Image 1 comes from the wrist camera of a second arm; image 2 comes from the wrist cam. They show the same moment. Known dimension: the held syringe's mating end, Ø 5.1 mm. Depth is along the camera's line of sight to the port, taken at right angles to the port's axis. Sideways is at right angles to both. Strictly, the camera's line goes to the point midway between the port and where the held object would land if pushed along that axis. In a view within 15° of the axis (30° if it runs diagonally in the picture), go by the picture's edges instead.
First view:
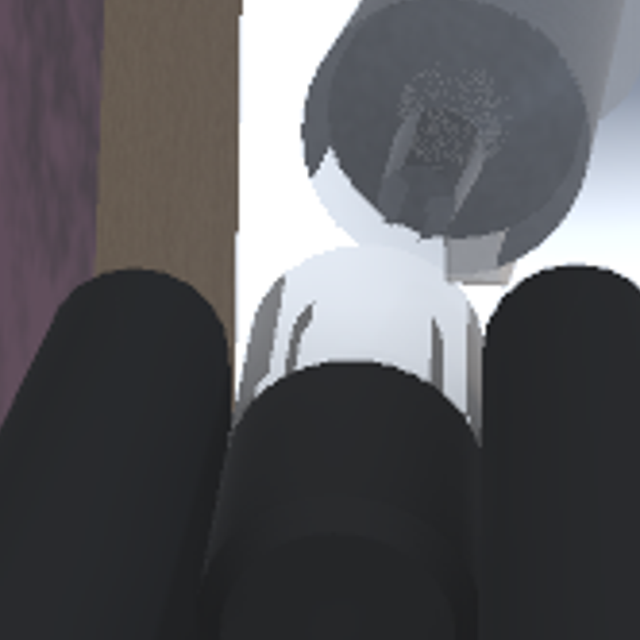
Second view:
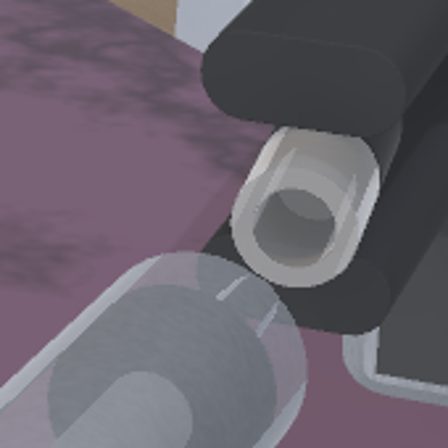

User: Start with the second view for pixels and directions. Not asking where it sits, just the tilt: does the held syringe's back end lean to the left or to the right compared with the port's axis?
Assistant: Left
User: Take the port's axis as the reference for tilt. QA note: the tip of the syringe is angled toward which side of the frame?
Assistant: Right
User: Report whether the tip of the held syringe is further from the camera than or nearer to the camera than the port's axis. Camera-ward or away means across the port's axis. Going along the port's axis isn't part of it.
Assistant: Nearer
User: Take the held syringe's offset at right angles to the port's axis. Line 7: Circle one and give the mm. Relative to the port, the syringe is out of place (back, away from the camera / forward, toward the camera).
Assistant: Forward, toward the camera, 1.7 mm
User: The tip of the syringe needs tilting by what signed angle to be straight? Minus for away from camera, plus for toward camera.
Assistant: +3°
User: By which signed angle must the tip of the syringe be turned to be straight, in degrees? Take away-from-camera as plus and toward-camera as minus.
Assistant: -3°
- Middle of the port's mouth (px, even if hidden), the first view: (366, 352)
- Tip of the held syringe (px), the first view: (417, 202)
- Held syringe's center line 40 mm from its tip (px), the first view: (491, 28)
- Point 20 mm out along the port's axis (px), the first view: (383, 184)
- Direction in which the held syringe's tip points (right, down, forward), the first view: [-0.14, 0.26, -0.96]
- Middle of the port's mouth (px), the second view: (294, 228)
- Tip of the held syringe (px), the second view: (252, 300)
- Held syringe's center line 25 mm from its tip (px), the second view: (138, 426)
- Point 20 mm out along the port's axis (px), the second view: (243, 337)
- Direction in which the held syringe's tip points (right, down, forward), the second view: [0.35, -0.45, 0.82]
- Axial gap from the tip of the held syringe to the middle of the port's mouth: 17.4 mm
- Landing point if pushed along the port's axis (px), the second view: (296, 208)
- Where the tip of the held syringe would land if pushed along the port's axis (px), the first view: (406, 351)
